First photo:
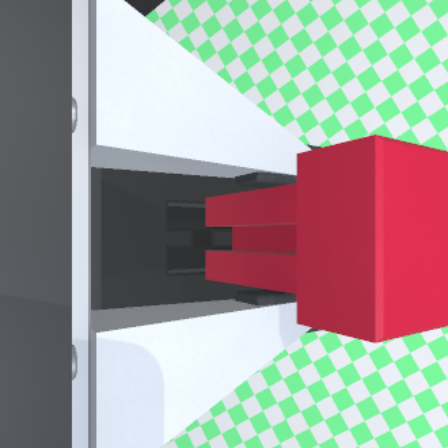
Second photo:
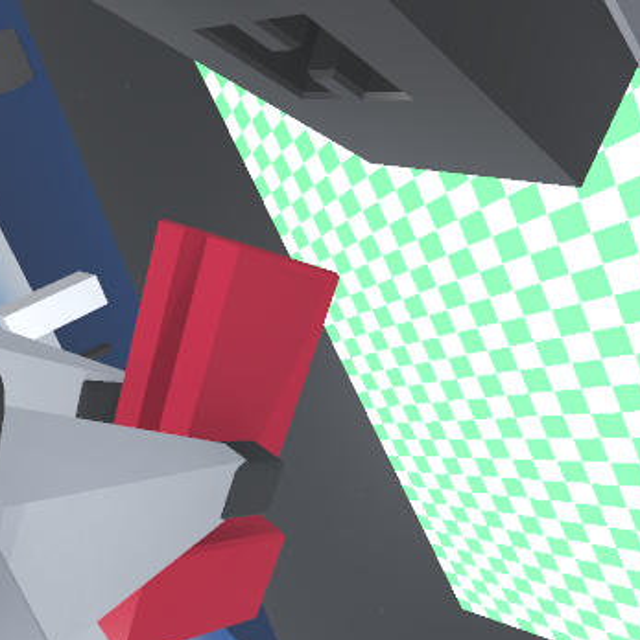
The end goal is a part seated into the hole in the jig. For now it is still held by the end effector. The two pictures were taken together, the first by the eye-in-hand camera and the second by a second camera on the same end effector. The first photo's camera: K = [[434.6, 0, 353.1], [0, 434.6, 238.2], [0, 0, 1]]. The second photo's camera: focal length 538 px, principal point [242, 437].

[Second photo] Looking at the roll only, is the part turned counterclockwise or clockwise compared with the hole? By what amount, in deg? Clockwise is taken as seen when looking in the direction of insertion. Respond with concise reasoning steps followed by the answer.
Across its leading end, its midline runs from [199, 229] to [293, 258]
Matched to the hole, that would run from [199, 229] to [293, 258]
So it's rolled about 0°
So: 0°
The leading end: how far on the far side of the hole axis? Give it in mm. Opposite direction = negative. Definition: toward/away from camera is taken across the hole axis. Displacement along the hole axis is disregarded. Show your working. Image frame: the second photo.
The second photo: leading end at [250, 245], hole at [303, 65]
The first photo: leading end at [241, 238], hole at [203, 237]
Let g be the gap along the axis, d the offset away from the second photo's camera, and s the offset to the right in the second photo
s ≈ -0.1 mm
In the second photo it looks 29.5 mm out along the axis: 0.96 g + 0.28 d = 29.5
In the first photo it looks 0.3 mm across the axis (down is positive): 0.77 d - 0.64 s = 0.3
Solving: g = 30.6 mm, d = 0.3 mm
So: 0.3
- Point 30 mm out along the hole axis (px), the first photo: [240, 237]
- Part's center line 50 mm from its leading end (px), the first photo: [338, 238]
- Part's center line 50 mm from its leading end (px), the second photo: [185, 475]
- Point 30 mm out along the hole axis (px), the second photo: [251, 242]
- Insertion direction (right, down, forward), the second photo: [0.29, -0.90, -0.32]
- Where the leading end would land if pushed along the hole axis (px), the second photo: [302, 65]
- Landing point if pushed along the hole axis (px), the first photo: [203, 238]
